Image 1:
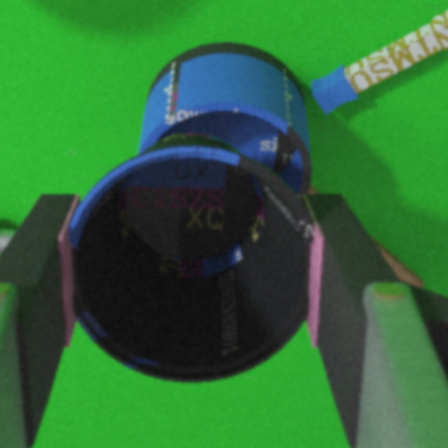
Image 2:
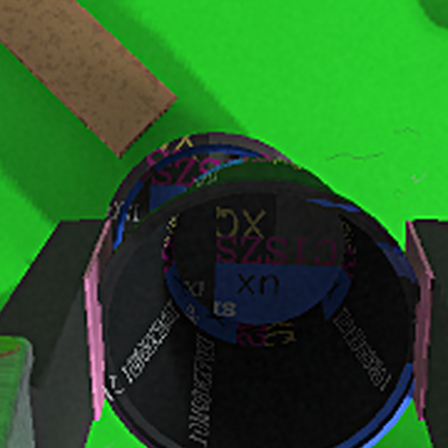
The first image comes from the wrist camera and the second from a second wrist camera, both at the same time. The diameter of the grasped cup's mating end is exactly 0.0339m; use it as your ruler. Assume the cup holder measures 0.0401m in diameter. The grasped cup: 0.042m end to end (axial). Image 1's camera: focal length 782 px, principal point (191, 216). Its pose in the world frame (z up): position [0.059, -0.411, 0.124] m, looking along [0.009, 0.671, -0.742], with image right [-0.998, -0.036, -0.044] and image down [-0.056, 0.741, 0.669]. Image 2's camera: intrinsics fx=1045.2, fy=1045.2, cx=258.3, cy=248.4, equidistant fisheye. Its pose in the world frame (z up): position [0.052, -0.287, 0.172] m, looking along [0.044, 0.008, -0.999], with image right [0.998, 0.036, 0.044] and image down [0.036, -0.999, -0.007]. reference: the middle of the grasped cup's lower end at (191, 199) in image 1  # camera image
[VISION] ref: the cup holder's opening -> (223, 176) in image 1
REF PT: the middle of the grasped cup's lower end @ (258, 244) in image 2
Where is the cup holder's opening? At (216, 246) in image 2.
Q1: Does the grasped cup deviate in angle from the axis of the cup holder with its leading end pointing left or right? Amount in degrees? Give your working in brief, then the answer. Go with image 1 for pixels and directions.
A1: Leading end at (191, 199)
30 mm back along its center line: (191, 248)
If it were straight, that would be at (185, 290)
The difference has a component of 4.8 px right
At about 4.67 px/mm, that's 4.8 / 4.67 = 1.0 mm
Its rear end leans asin(1.0 / 30) = 2° that way, so its leading end points left
Answer: 2° left

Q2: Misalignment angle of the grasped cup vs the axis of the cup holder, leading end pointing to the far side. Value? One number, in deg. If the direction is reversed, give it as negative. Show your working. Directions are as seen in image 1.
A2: Leading end at (191, 199)
30 mm back along its center line: (191, 248)
If it were straight, that would be at (185, 290)
The difference has a component of 35.5 px to the near side
At about 3.26 px/mm, that's 35.5 / 3.26 = 10.9 mm
Its rear end leans asin(10.9 / 30) = 21° that way, so its leading end points to the far side
Answer: 21

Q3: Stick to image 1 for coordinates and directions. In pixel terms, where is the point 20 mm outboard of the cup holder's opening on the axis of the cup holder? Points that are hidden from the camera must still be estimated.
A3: (222, 230)

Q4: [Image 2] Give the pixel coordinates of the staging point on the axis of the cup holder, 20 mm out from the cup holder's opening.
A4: (216, 245)

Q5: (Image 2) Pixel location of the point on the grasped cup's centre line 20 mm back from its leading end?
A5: (258, 286)

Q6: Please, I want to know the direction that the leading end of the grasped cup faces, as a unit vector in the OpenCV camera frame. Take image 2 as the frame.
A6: [0.00, -0.36, 0.93]

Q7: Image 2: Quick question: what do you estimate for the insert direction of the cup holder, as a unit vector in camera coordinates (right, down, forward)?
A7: [-0.04, 0.01, 1.00]

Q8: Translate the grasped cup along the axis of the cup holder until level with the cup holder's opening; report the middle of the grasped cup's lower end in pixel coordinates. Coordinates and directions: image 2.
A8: (256, 244)

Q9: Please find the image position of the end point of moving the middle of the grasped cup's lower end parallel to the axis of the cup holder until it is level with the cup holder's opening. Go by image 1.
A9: (192, 176)

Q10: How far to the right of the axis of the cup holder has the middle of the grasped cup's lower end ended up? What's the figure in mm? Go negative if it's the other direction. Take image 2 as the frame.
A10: 7.9

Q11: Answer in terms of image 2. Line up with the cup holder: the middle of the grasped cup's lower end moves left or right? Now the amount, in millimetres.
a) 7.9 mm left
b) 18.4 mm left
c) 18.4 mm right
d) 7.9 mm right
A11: a
